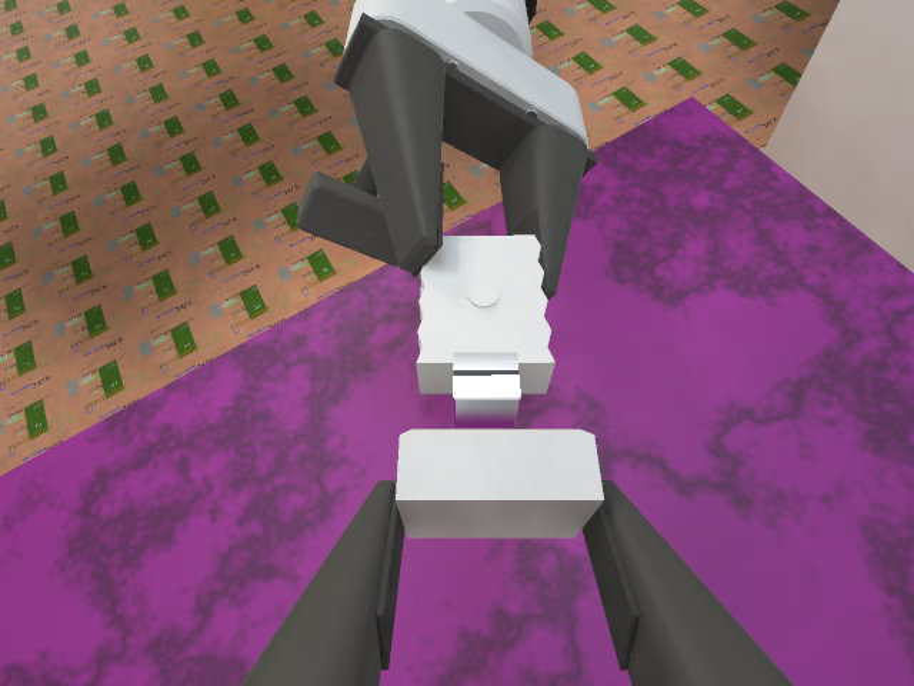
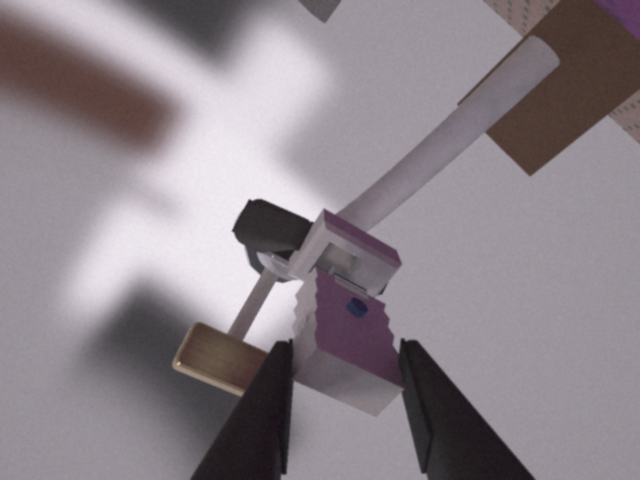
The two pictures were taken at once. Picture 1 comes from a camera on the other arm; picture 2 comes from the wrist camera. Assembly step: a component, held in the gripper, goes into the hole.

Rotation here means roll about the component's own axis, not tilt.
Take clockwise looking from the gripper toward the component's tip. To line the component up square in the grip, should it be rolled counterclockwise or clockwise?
counterclockwise
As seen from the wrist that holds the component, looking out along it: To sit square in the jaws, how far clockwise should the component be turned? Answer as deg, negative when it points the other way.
-32
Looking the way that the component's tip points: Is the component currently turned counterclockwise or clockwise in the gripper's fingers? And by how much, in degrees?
clockwise, 32°
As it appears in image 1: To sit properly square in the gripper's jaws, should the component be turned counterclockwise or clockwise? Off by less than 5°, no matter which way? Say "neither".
clockwise
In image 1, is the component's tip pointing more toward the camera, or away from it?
toward
